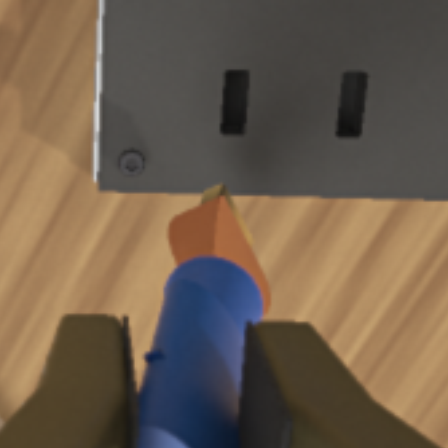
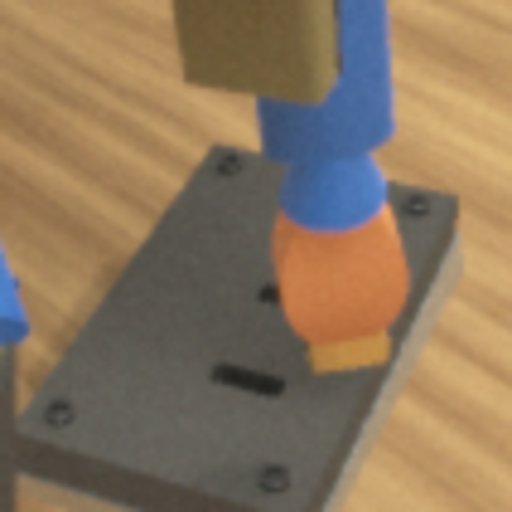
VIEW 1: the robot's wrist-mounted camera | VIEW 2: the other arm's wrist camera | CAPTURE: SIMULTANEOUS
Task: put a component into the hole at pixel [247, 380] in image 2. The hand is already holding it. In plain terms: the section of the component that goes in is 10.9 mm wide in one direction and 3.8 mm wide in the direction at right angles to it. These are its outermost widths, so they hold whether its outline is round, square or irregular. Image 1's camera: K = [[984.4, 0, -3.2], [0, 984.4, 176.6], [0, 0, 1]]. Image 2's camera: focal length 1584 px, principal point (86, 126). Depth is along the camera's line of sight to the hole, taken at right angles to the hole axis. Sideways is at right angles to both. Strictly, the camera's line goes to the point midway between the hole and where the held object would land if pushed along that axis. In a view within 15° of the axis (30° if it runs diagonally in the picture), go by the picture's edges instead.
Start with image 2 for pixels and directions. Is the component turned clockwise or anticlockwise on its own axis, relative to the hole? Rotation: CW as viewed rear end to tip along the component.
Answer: Anticlockwise
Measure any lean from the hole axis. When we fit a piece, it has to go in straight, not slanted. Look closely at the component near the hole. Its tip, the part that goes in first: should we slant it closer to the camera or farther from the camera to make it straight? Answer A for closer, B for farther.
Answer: A
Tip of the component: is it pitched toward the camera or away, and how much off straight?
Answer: Away, 10.9°
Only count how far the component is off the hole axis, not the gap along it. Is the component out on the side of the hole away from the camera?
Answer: No
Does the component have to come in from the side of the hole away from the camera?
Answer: No
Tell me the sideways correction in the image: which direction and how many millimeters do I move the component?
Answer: Left, 14.1 mm
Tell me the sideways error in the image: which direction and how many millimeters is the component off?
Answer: Right, 14.1 mm
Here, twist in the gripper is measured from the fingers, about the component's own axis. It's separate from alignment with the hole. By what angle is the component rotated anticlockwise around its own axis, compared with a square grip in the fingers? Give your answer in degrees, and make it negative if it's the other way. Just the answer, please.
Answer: 30.3
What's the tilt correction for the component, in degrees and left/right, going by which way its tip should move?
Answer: 3.7° left
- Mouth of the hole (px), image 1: (234, 102)
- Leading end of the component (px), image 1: (228, 215)
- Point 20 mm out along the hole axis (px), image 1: (255, 134)
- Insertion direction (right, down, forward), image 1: [0.08, -0.30, 0.95]
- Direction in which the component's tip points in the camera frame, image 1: [0.27, -0.30, 0.91]
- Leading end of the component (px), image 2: (347, 357)
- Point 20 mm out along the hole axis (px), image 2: (242, 274)
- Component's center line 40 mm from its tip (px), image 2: (329, 157)
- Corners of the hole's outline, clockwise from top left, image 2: (217, 361), (288, 380), (278, 399), (206, 379)
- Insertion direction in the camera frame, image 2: [0.09, 0.82, 0.57]
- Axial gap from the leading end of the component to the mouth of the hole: 11.3 mm
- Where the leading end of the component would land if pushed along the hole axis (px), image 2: (347, 416)
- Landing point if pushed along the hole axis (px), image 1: (218, 193)
